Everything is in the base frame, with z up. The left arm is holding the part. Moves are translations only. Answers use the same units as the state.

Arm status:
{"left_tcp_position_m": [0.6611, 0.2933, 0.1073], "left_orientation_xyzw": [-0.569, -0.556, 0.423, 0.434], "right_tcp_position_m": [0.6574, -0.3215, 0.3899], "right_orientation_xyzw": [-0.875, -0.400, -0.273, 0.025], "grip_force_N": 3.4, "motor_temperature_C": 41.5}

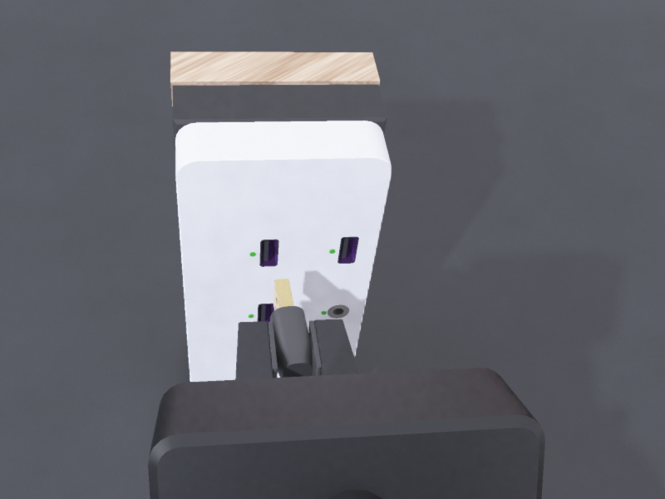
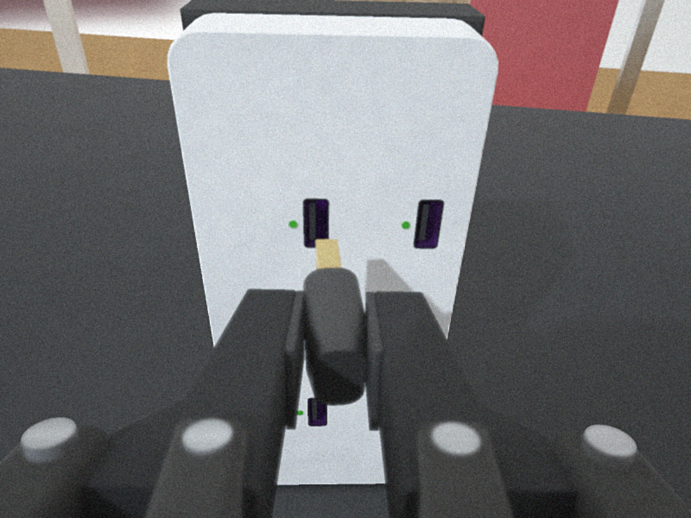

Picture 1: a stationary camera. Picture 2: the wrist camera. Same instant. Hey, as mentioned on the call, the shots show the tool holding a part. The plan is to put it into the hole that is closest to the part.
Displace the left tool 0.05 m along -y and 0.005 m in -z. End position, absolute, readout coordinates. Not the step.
[0.6611, 0.2433, 0.1023]
